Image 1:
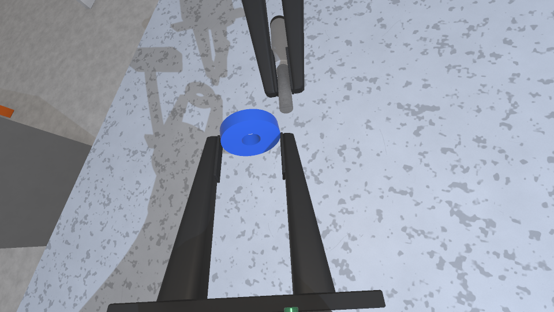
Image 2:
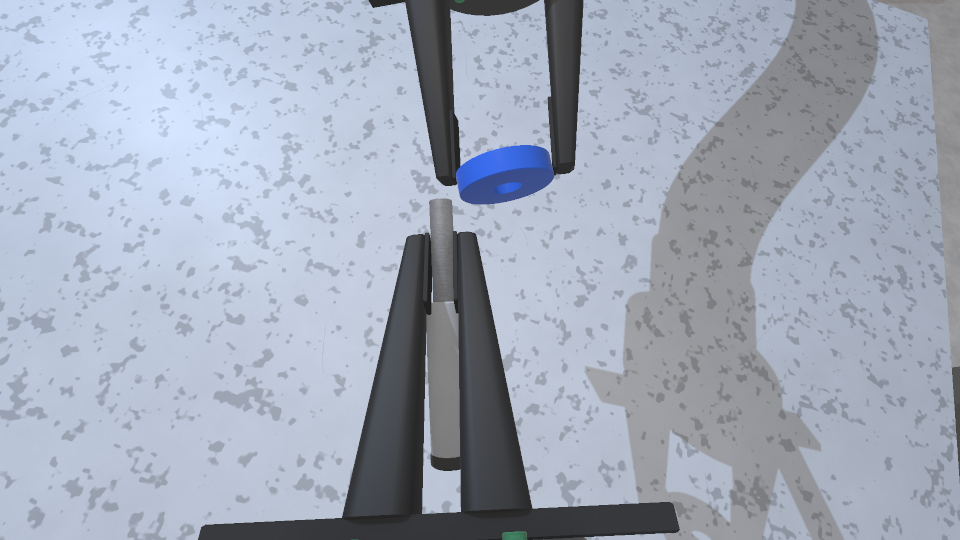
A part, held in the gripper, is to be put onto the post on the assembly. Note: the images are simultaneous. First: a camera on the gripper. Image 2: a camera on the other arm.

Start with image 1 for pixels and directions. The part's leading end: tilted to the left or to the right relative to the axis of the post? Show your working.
Leading end at [249, 128]
10 mm back along its center line: [251, 142]
If it were straight, that would be at [249, 142]
The difference has a component of 2.6 px to the right
At about 1.72 px/mm, that's 2.6 / 1.72 = 1.5 mm
Its rear end leans asin(1.5 / 10) = 9° that way, so its leading end points to the left
Final answer: left
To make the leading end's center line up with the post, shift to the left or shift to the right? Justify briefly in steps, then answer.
Leading end at [249, 128], post at [286, 108]
Gap along the axis ≈ 5.3 mm
Pushed straight on, it lands at [249, 122]
Its miss has a component of 37.2 px to the left
Scale that way ≈ 1.67 px/mm
Offset = 37.2 / 1.67 = 22.3 mm
Final answer: right
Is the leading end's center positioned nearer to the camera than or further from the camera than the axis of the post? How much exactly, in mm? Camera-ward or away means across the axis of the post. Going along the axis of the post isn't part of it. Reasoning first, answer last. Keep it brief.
Image 1: leading end at [249, 128], post at [286, 108]
Image 2: leading end at [507, 188], post at [440, 201]
Let g be the gap along the axis, d the offset away from image 1's camera, and s the offset to the right in image 1
s ≈ -22.2 mm
In image 1 it looks 9.7 mm out along the axis: 0.73 g + 0.68 d + 0.07 s = 9.7
In image 2 it looks 4.0 mm out along the axis: 0.97 g - 0.25 d - 0.07 s = 4.0
Solving: g = 5.3 mm, d = 10.8 mm
Final answer: 10.8 mm further
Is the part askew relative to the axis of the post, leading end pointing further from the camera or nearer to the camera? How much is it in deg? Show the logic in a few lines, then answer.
Leading end at [249, 128]
10 mm back along its center line: [251, 142]
If it were straight, that would be at [249, 142]
The difference has a component of 0.1 px further from the camera
At about 1.01 px/mm, that's 0.1 / 1.01 = 0.1 mm
Its rear end leans asin(0.1 / 10) = 1° that way, so its leading end points nearer to the camera
Final answer: 1° nearer
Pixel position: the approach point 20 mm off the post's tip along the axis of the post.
[288, 136]
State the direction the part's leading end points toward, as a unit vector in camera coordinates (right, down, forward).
[-0.19, -0.83, 0.52]
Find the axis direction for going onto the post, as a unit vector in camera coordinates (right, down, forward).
[-0.04, -0.84, 0.54]
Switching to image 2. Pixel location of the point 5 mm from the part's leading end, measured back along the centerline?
[504, 175]
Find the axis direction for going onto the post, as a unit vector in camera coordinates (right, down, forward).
[0.05, 0.99, -0.10]
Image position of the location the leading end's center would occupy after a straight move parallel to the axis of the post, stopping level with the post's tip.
[507, 202]
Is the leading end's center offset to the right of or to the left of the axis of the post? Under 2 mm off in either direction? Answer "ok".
right
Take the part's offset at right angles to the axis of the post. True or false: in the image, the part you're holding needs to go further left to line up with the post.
True
